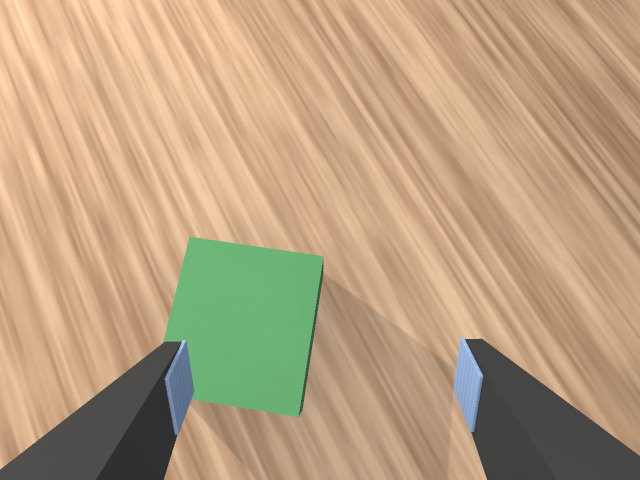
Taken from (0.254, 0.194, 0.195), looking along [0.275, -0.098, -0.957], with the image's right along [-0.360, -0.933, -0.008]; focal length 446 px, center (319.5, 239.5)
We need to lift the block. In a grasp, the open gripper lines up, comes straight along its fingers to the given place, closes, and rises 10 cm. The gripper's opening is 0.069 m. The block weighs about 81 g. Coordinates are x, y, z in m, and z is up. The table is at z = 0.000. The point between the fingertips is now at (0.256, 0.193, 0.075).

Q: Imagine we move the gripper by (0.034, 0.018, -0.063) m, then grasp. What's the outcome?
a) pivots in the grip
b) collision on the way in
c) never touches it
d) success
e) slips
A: d

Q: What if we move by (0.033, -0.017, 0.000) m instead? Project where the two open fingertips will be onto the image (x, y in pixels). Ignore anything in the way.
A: (215, 229) and (458, 227)

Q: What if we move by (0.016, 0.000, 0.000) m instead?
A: (174, 309) and (430, 306)

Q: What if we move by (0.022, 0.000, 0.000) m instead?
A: (168, 289) and (421, 287)
